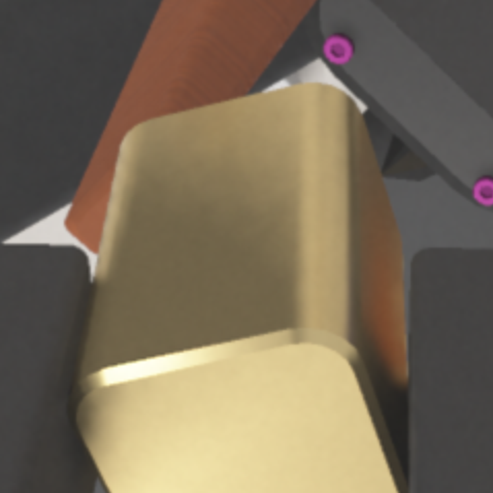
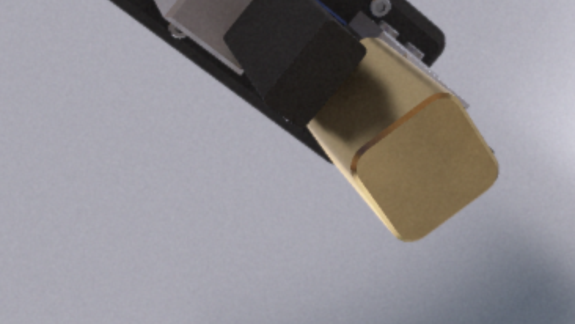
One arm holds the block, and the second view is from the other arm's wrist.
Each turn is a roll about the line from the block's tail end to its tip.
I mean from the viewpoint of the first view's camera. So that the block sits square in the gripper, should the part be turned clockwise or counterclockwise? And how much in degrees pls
15° clockwise
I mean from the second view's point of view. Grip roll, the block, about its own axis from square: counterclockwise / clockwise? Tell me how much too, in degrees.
15° clockwise
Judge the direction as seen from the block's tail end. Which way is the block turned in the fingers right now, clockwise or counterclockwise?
Counterclockwise
